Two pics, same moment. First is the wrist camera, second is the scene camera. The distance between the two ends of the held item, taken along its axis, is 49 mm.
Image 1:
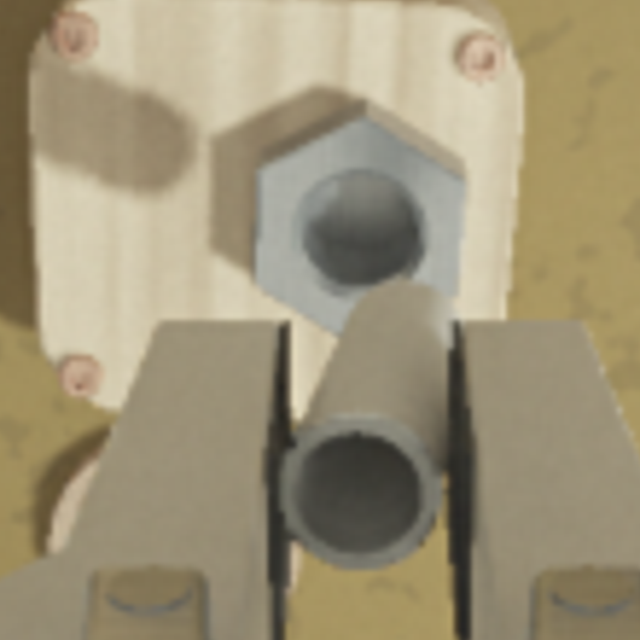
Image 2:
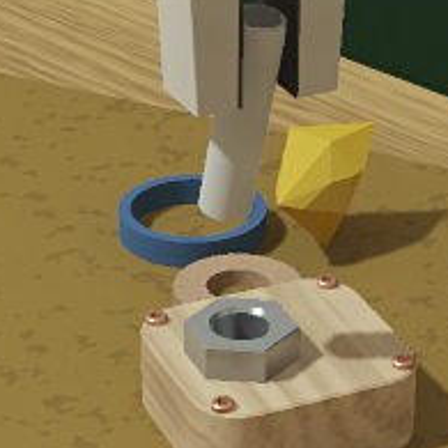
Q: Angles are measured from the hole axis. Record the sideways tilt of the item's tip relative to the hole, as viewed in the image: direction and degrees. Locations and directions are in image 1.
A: Right, 4.8°
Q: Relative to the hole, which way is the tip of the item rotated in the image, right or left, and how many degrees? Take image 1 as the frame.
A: Right, 4.8 degrees
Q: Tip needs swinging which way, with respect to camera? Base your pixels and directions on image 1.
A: Toward the camera.
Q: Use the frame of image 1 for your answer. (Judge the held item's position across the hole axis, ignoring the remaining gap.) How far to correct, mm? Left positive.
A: 4.6 mm
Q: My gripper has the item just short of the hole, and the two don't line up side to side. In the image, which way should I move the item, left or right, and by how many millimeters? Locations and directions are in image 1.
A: Left, 4.6 mm
